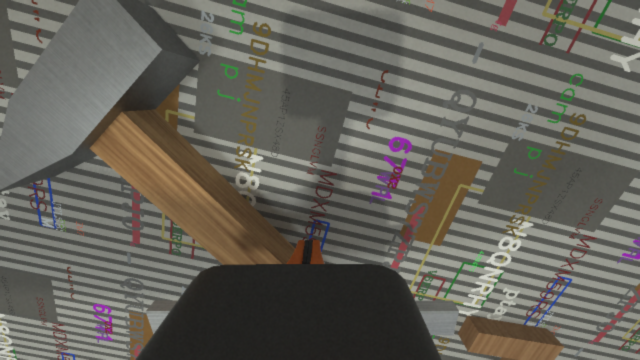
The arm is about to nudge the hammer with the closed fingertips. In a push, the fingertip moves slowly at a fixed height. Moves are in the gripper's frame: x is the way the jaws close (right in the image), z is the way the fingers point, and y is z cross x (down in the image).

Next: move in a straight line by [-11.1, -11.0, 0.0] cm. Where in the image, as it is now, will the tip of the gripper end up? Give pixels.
[62, 42]

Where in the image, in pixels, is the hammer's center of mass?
[118, 119]

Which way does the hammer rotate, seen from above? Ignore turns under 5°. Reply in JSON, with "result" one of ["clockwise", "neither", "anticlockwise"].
{"result": "anticlockwise"}
